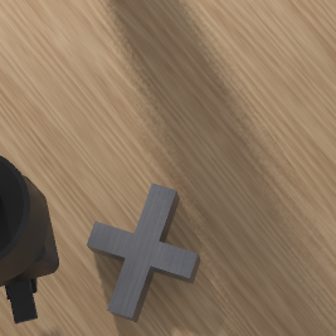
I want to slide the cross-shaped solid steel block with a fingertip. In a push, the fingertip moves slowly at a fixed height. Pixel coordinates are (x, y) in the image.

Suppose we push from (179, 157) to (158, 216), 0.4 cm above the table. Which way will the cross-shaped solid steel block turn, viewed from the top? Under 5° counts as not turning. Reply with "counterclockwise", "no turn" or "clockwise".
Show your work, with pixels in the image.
In the image, it goes mostly down.
The center of mass is at (144, 252).
The push's line passes through the center of mass.
Pushing down, through the center of mass, slides it with almost no turn.
Answer: no turn
